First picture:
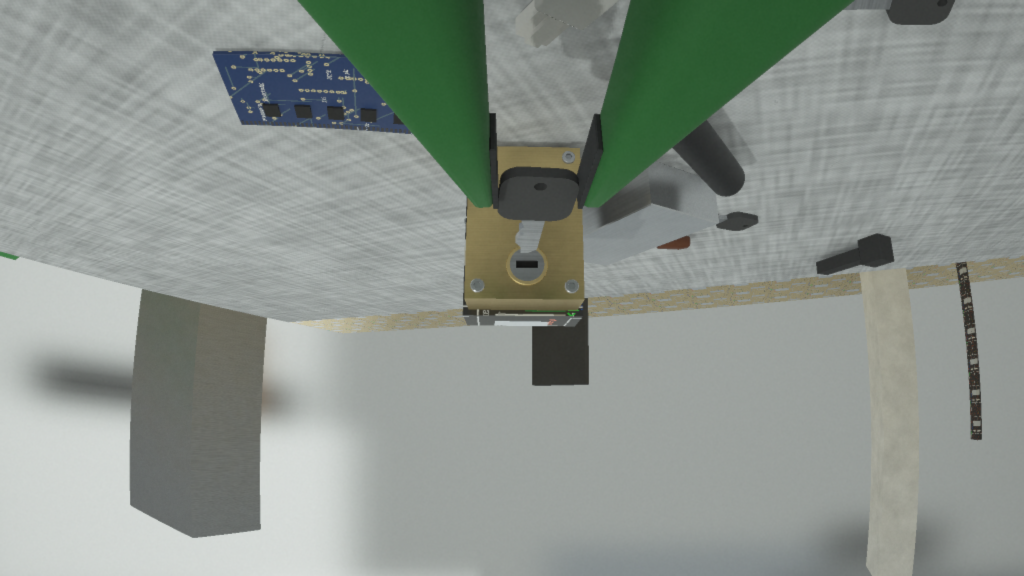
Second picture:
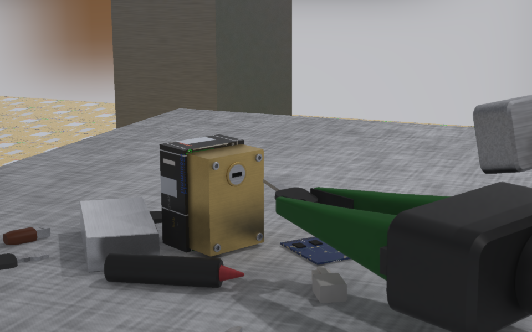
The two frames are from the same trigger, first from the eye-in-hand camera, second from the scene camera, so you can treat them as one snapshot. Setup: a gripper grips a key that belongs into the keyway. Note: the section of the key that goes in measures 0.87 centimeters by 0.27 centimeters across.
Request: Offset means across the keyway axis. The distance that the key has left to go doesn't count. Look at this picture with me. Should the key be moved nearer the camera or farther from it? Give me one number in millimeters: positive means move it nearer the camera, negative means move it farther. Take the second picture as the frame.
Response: +1.2 mm

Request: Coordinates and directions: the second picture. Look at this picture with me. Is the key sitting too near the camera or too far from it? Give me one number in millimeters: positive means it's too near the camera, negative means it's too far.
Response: -1.2 mm

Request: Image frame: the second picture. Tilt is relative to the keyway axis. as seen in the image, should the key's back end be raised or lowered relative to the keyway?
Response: it should be raised.

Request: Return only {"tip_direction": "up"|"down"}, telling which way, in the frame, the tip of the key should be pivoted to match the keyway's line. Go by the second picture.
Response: {"tip_direction": "down"}

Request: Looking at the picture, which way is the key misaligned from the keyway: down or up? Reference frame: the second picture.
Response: Up

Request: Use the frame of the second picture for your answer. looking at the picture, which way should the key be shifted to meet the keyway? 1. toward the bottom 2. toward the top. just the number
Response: 1
